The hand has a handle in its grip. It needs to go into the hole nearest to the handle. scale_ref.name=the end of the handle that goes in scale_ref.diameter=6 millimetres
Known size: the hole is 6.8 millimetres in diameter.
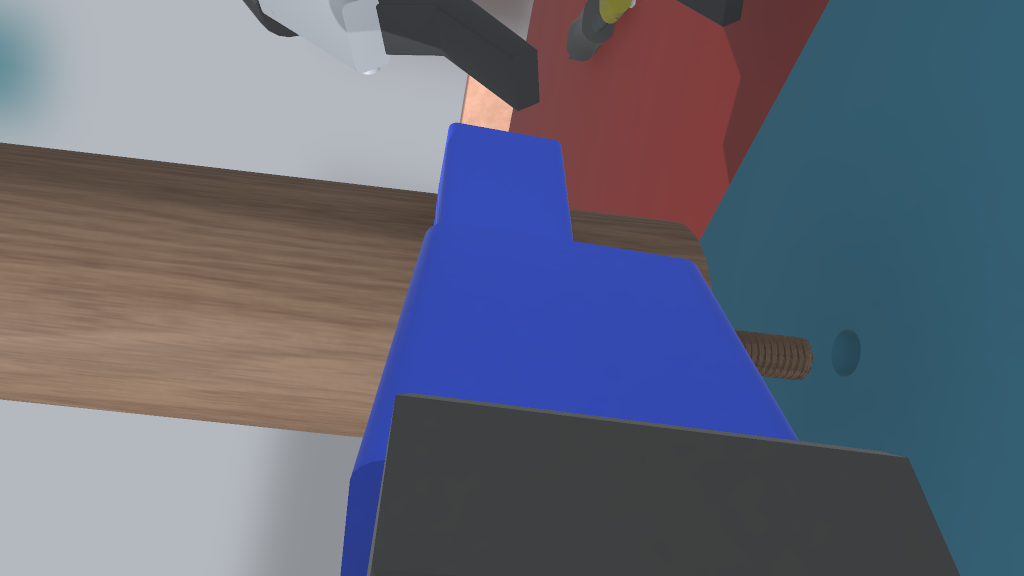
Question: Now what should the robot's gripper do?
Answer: Swing the handle's rear end 2 deg away from the camera, pivoting on its tip. Shift the handle 1.7 mm up in the image and 2.6 mm away from the camera. Then push it straight in.
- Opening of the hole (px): (845, 352)
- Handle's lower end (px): (800, 359)
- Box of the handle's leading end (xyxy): [788, 337, 813, 380]
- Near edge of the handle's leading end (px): (813, 360)
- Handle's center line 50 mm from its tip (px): (435, 318)
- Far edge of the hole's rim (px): (831, 351)
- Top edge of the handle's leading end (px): (803, 337)
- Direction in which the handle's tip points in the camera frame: [0.97, 0.12, 0.19]
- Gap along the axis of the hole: 8.2 mm
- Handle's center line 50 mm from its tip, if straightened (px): (435, 309)
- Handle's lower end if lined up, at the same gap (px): (792, 345)
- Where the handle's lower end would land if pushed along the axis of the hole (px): (855, 366)
